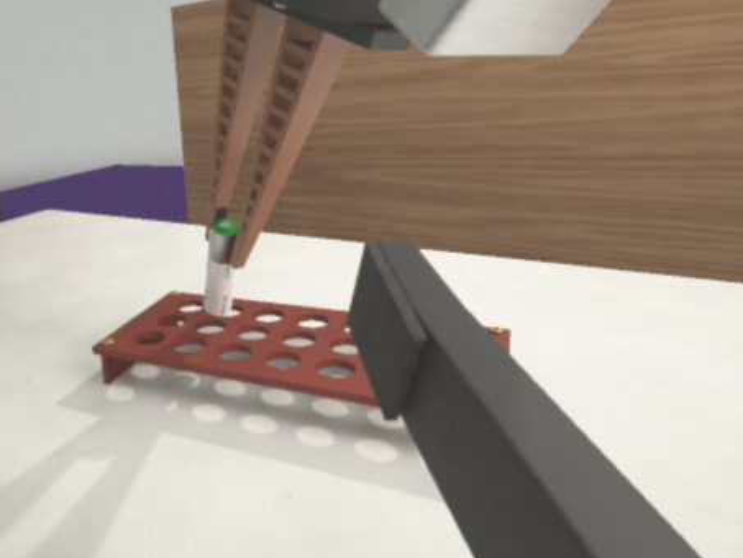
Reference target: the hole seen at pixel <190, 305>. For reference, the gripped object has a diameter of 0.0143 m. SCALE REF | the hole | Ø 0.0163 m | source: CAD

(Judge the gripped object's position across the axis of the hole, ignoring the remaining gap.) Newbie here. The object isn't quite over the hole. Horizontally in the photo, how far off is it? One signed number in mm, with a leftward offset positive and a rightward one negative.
-14 mm

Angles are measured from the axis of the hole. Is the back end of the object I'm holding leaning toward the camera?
Yes.

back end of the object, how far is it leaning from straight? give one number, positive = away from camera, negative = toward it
-21.7°

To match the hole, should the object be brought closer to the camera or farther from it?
Farther

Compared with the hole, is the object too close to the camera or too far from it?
Too close

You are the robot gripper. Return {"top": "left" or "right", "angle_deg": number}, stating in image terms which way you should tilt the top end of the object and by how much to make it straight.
{"top": "left", "angle_deg": 7.1}

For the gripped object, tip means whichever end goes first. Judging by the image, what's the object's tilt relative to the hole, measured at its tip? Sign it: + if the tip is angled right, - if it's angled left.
-7.1°

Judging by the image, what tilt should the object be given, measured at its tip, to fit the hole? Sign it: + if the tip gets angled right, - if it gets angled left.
7.1°
